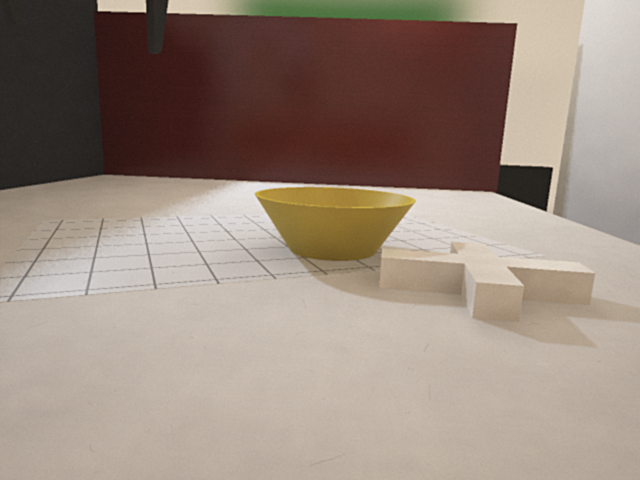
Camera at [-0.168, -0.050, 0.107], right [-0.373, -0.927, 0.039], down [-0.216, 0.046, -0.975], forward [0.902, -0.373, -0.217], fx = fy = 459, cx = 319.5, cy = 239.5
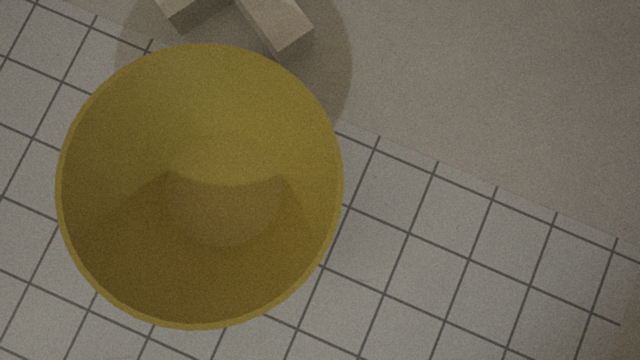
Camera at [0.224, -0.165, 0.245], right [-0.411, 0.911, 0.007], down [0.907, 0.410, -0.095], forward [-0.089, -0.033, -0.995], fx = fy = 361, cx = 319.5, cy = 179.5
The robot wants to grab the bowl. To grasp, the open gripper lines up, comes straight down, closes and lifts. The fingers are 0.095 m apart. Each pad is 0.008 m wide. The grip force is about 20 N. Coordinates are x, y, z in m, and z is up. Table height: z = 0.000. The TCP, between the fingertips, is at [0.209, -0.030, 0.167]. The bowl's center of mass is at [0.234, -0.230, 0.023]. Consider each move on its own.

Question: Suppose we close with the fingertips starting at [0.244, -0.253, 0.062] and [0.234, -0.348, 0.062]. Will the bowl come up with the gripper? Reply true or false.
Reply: false

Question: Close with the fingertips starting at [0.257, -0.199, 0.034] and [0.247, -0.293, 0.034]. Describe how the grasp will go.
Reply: A finger hits the bowl on the way in.
